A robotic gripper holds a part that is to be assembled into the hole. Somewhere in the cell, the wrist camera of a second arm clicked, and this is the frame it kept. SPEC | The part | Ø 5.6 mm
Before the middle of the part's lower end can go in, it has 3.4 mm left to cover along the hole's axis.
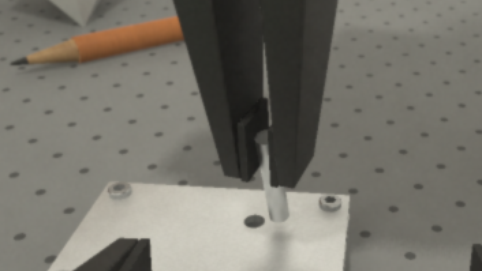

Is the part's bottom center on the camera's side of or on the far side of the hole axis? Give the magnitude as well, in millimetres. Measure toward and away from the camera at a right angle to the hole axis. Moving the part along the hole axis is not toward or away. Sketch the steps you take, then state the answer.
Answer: Bottom at [279, 215], hole at [254, 221]
Gap along the axis ≈ 3.4 mm
Pushed straight in, it lands at [279, 224]
Its miss has a component of 5.2 px towards the camera
Scale that way ≈ 2.21 px/mm
Offset = 5.2 / 2.21 = 2.4 mm
Answer: camera's side, 2.4 mm
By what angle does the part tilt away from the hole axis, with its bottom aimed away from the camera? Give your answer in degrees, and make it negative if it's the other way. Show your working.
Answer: If it were straight, the part would be seen about 52° from end-on
It's seen about 42° from end-on
Its back end leans 52 - 42 = 10° towards the camera, so its bottom points away from the camera
Answer: 10
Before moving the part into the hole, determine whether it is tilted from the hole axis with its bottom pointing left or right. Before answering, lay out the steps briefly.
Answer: Bottom at [279, 215]
20 mm back along its center line: [270, 163]
If it were straight, that would be at [277, 154]
The difference has a component of 7.3 px left
At about 3.88 px/mm, that's 7.3 / 3.88 = 1.9 mm
Its back end leans asin(1.9 / 20) = 5° that way, so its bottom points right
Answer: right
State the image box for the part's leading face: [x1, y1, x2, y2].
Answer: [269, 207, 289, 222]
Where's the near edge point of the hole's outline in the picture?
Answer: [254, 228]
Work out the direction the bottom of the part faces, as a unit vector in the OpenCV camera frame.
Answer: [0.04, 0.74, 0.67]
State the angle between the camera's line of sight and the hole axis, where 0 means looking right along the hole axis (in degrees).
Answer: 52°
